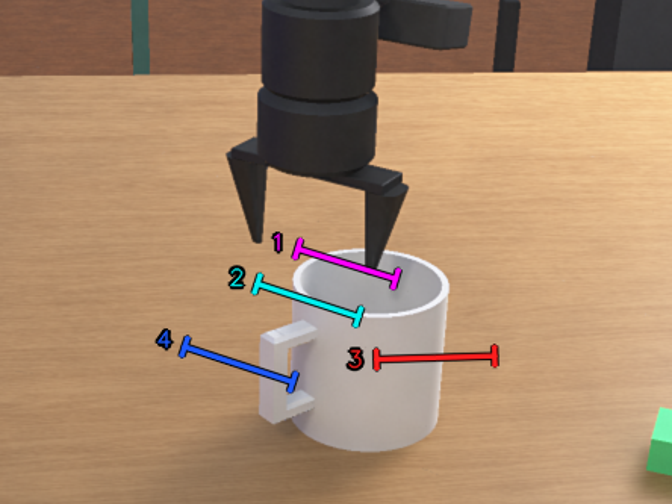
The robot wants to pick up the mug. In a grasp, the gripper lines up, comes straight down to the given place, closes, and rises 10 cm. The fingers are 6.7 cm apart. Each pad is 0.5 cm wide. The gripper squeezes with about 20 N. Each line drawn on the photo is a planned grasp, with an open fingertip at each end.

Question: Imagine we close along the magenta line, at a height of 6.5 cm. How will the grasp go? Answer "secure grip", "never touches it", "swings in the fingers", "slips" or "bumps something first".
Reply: bumps something first
